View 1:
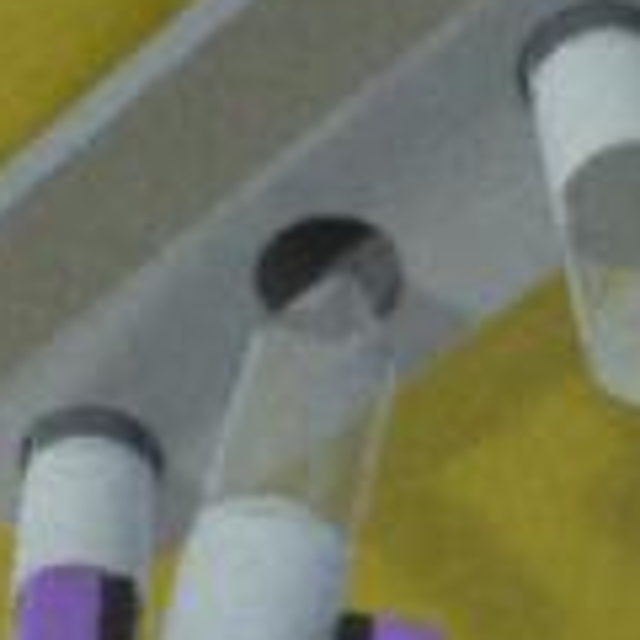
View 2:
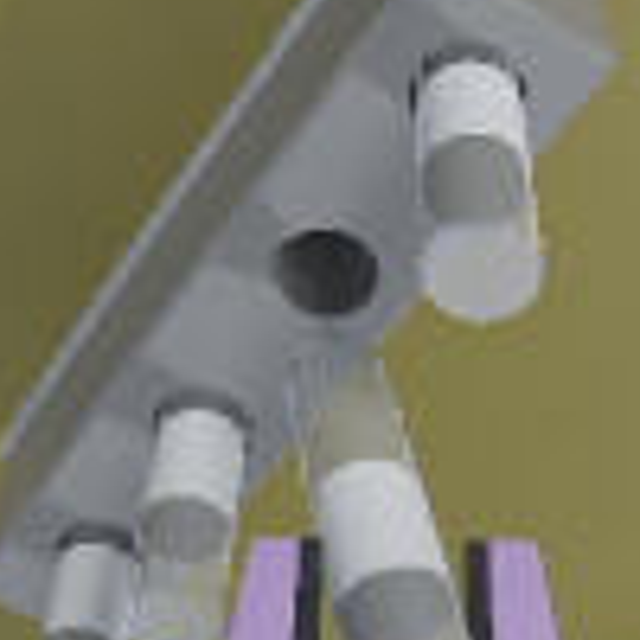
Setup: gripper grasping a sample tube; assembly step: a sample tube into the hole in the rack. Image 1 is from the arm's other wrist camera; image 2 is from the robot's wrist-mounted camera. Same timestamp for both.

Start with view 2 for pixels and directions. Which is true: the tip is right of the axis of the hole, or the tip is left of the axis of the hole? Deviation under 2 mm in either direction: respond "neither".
neither

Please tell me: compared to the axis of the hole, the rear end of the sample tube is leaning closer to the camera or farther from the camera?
closer

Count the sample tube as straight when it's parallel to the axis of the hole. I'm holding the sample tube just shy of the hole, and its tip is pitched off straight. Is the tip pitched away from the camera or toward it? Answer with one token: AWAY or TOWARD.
AWAY

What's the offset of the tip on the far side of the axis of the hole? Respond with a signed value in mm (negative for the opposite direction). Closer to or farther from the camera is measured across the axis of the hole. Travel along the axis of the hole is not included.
+4.5

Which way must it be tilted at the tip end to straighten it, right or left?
right
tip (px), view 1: (343, 287)
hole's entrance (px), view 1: (330, 279)
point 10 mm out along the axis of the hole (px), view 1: (333, 344)
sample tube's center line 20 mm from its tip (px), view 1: (304, 429)
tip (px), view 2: (323, 334)
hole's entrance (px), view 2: (324, 275)
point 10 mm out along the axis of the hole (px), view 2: (320, 318)
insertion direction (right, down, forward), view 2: [0.01, -0.55, 0.83]
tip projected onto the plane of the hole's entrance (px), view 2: (325, 302)
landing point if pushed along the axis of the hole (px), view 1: (340, 241)

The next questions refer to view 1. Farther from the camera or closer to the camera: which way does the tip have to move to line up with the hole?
farther

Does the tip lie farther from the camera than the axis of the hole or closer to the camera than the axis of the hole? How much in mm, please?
4.4 mm closer

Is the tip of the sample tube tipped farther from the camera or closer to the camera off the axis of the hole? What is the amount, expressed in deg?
0°
